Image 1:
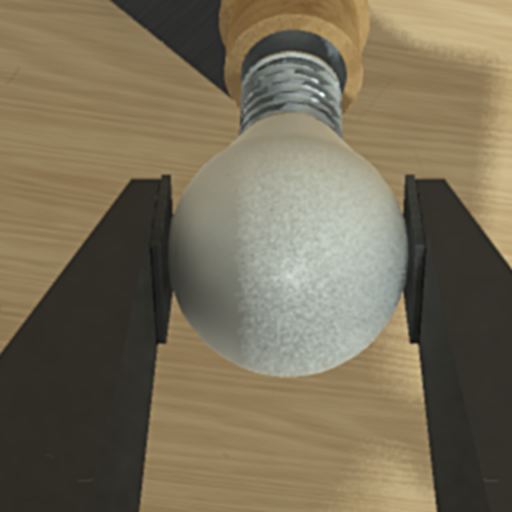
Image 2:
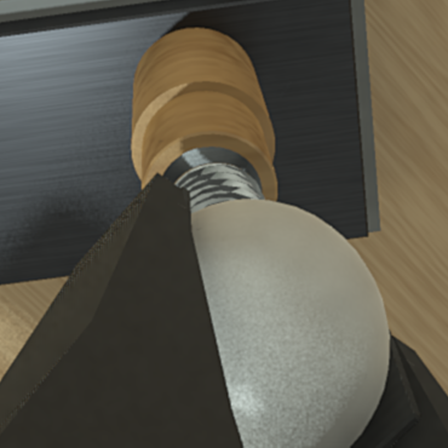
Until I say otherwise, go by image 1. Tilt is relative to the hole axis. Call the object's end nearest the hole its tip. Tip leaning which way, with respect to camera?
Toward the camera.
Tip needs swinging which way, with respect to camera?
Away from the camera.
